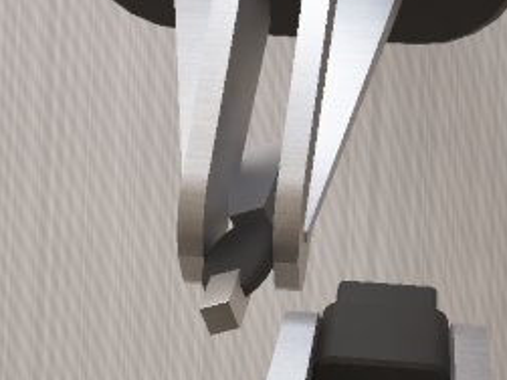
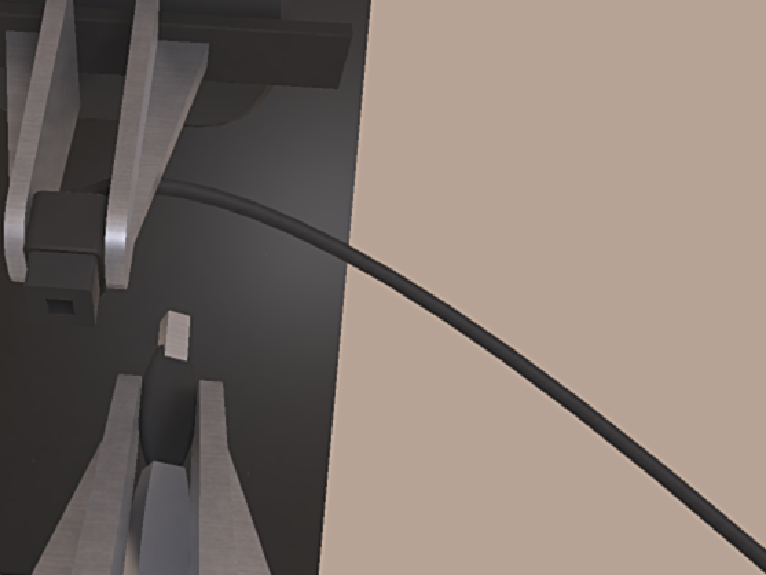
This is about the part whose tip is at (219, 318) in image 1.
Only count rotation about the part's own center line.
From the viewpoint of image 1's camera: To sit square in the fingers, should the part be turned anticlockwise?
no
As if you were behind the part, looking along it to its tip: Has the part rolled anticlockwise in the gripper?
no
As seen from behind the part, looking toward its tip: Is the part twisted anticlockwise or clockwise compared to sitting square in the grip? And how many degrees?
20.3° clockwise
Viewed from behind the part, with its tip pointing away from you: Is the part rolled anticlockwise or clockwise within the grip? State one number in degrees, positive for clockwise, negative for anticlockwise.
20.3
